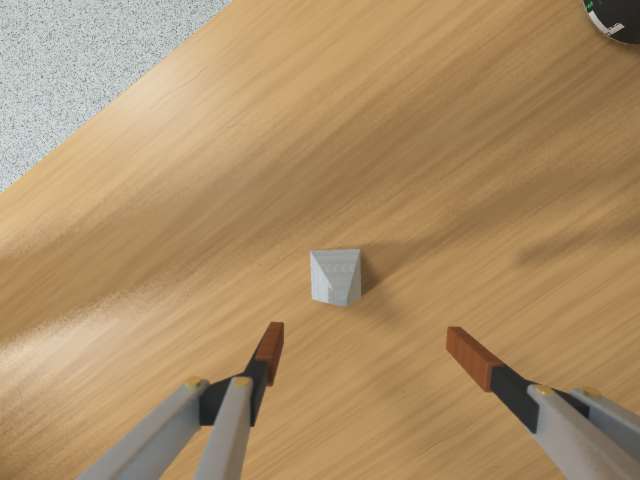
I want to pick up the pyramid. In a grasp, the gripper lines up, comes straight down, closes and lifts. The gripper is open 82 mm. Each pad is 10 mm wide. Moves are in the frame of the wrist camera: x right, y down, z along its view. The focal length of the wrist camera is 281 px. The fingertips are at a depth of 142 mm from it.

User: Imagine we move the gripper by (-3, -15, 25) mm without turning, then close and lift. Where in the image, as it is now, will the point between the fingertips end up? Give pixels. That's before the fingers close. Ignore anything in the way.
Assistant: (353, 296)

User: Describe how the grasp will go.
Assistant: It's held firmly, and lifts cleanly.

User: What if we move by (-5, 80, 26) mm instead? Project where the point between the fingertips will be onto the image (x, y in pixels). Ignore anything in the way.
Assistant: (349, 454)

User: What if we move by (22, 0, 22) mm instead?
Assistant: (396, 322)

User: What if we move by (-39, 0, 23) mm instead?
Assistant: (292, 322)
